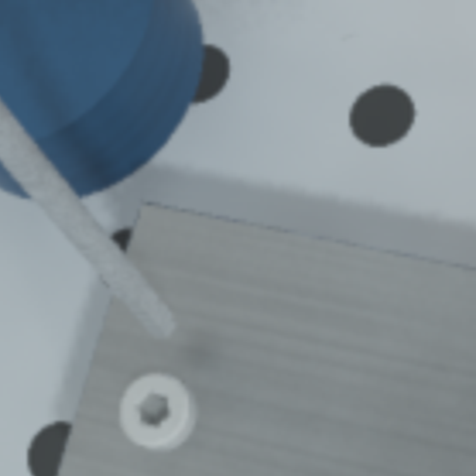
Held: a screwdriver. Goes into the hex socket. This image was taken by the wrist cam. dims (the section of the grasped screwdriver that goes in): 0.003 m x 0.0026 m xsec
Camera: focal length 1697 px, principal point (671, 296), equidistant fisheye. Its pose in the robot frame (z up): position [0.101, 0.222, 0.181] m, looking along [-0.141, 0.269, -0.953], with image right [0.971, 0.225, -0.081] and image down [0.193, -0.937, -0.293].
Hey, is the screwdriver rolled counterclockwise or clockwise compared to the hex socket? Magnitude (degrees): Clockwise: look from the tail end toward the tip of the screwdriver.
Can't tell exactly from this view: probably between 1.0° counterclockwise and 30.0° counterclockwise. A closer look or another angle would help.
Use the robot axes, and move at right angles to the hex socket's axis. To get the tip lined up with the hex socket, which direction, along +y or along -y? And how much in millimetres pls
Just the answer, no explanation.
8.1 mm -y
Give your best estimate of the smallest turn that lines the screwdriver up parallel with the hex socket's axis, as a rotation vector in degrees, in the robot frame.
[5, -2, 0]
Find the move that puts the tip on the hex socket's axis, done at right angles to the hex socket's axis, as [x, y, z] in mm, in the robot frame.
[0.3, -8.1, 0.0]
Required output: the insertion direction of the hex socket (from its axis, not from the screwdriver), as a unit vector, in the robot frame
[0.00, 0.00, -1.00]
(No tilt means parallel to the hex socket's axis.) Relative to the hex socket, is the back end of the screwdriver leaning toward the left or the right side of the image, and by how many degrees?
Toward the right side, 3.0 degrees
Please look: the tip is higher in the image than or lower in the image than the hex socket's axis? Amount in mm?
7.9 mm higher
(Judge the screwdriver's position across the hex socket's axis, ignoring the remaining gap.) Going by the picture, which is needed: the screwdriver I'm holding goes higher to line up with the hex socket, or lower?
lower
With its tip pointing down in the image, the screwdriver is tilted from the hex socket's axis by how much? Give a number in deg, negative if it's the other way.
+4.3
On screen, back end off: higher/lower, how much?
Higher, 4.3°
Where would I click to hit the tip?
(163, 325)
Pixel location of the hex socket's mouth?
(152, 408)
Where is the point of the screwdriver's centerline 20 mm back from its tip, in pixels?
(97, 247)
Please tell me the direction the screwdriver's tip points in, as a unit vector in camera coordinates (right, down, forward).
[0.03, 0.36, 0.93]
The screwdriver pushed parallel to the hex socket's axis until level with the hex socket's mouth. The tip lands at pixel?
(172, 332)
